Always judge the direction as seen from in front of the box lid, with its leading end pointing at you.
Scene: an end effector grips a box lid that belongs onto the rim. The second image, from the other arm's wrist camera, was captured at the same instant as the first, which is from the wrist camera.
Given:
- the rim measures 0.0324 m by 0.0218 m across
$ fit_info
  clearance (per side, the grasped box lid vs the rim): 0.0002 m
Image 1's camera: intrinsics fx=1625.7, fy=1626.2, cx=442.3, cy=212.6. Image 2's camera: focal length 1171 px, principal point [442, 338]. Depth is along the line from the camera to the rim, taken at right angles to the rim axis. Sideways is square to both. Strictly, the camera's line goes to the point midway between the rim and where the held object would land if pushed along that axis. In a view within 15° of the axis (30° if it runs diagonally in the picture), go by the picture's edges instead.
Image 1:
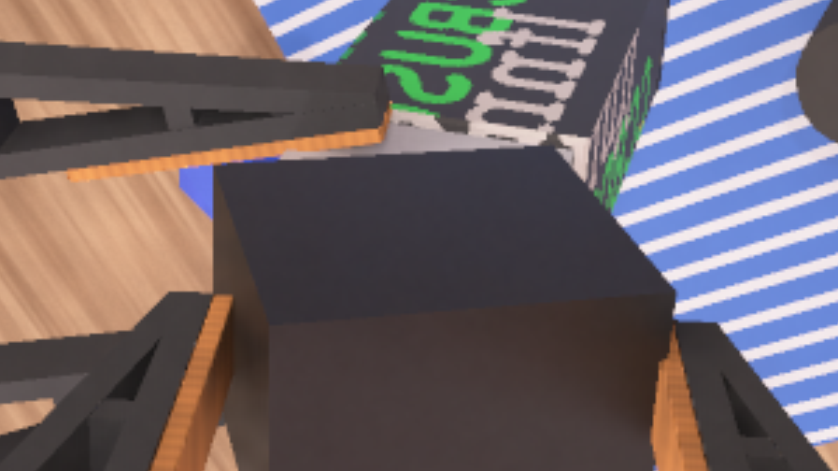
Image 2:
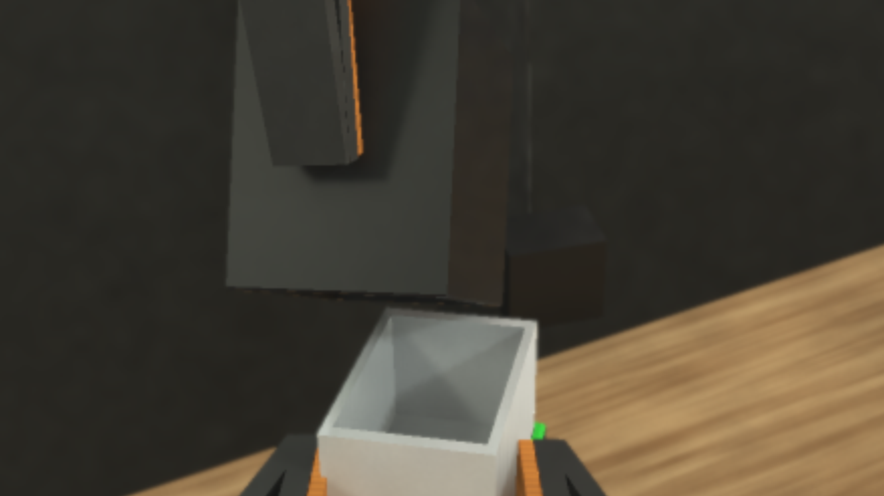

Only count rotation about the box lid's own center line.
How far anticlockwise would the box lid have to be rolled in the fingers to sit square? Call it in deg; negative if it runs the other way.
0

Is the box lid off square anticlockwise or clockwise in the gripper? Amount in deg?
0 deg
